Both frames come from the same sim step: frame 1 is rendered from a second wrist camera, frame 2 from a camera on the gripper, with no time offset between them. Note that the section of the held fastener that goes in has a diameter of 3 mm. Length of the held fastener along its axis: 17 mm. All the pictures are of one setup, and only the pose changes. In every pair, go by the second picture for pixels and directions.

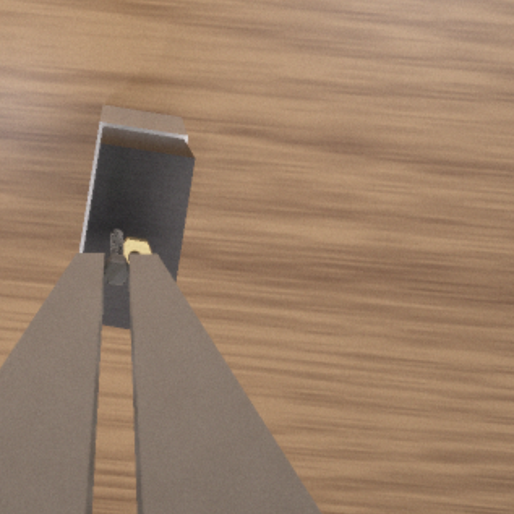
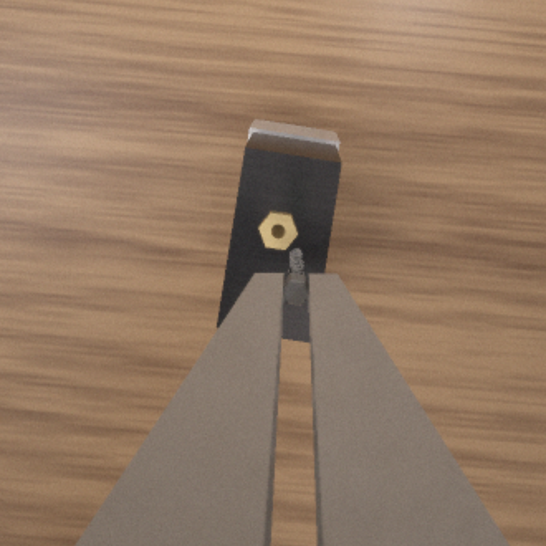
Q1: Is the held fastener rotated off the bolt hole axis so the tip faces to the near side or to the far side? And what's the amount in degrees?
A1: 0 degrees

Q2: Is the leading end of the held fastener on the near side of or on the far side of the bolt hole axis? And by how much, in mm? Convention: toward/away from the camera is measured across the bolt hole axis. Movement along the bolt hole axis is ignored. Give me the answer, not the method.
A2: far side, 4.8 mm
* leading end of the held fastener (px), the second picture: [296, 254]
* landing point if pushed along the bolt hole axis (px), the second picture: [296, 254]

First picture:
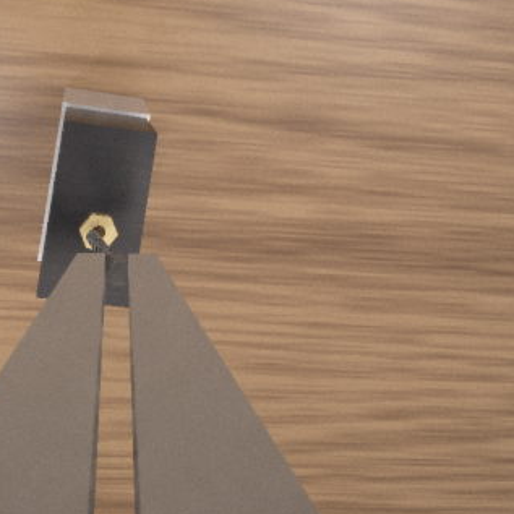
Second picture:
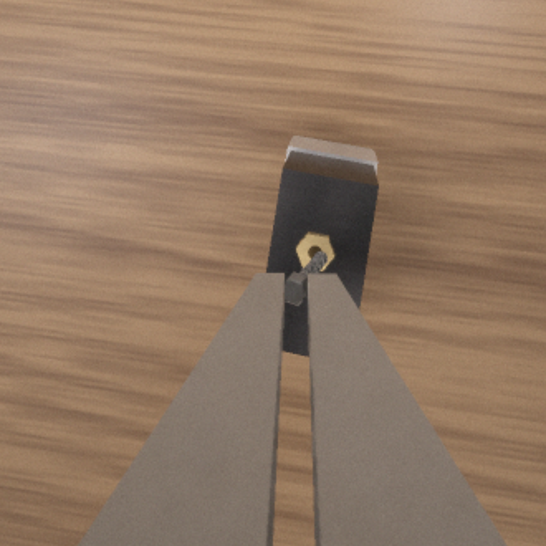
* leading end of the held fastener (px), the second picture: [321, 257]
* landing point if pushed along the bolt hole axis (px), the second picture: [322, 253]

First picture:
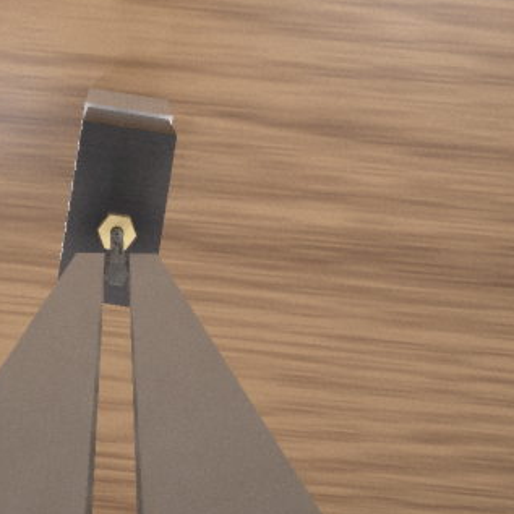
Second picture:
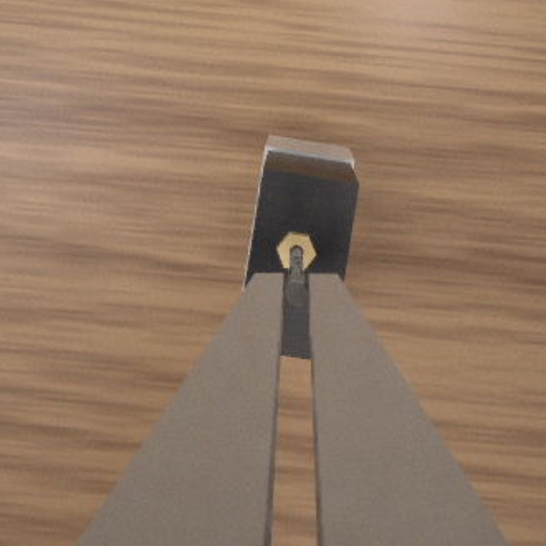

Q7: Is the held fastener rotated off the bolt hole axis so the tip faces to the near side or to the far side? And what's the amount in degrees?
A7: 0 degrees

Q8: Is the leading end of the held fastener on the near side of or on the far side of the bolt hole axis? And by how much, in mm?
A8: 0.0 mm
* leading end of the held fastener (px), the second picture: [296, 254]
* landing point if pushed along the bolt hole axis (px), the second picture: [296, 252]

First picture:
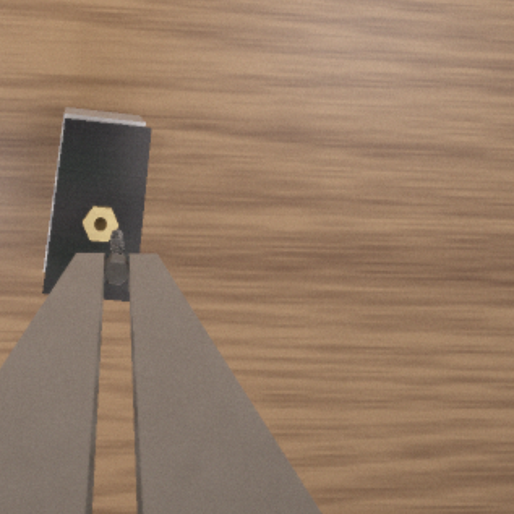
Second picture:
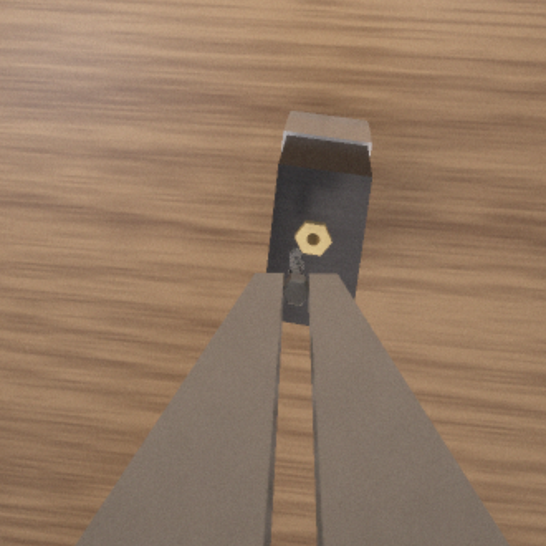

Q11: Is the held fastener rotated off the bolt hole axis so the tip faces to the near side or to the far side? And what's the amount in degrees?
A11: far side, 10 degrees

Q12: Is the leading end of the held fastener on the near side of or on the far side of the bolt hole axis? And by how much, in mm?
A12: near side, 0.5 mm
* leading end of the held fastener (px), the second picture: [296, 254]
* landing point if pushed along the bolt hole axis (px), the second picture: [299, 235]
